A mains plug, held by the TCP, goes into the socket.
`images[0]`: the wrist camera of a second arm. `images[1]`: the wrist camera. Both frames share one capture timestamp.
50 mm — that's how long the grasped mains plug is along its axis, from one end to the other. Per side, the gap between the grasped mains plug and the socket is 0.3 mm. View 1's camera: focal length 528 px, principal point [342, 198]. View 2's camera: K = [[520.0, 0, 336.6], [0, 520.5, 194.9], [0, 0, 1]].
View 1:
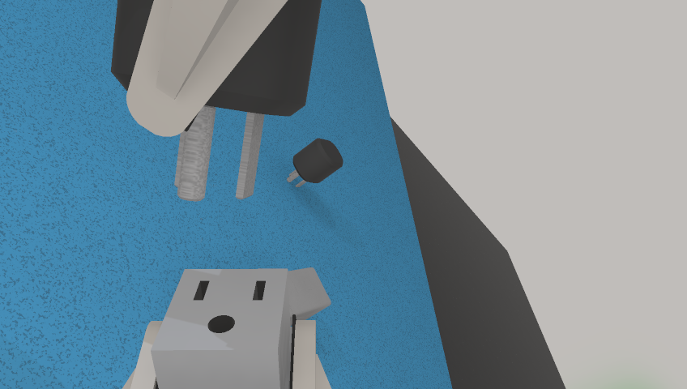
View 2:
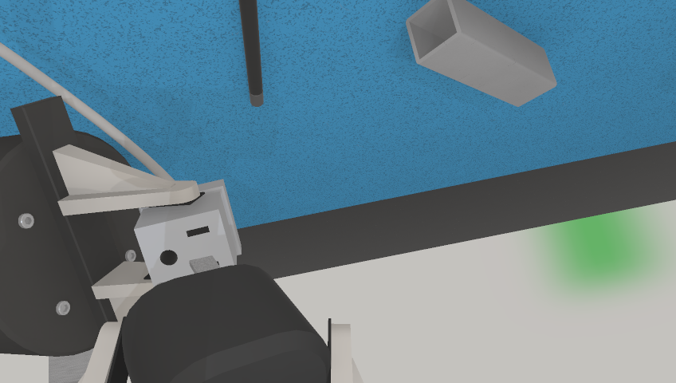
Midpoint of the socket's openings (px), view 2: [187, 253]

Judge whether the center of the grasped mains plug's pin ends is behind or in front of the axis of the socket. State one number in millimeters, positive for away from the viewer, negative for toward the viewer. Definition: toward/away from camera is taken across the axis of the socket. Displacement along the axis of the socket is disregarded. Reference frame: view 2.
-2.6
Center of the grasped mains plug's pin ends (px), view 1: [203, 194]
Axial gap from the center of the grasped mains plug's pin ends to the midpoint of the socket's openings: 25.6 mm
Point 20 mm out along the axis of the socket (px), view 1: [216, 223]
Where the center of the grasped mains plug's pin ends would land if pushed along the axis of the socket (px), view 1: [217, 300]
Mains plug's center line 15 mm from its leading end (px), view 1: [213, 116]
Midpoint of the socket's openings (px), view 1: [226, 305]
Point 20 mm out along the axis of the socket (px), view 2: [181, 282]

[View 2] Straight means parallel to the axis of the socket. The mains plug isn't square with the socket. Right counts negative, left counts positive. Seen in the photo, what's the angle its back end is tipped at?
-21°

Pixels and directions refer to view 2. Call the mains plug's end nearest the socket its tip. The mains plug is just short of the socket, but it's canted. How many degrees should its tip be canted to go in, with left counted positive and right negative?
-21°
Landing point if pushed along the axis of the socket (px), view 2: [189, 245]
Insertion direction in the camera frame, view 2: [-0.19, -0.31, 0.93]

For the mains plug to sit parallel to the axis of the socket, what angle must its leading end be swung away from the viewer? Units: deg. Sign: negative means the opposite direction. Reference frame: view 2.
1
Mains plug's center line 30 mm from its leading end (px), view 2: [219, 350]
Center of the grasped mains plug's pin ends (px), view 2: [183, 283]
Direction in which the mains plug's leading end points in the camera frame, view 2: [-0.51, -0.37, 0.78]

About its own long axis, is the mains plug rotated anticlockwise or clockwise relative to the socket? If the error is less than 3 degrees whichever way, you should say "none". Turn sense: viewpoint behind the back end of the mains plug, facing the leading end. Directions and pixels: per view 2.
Clockwise
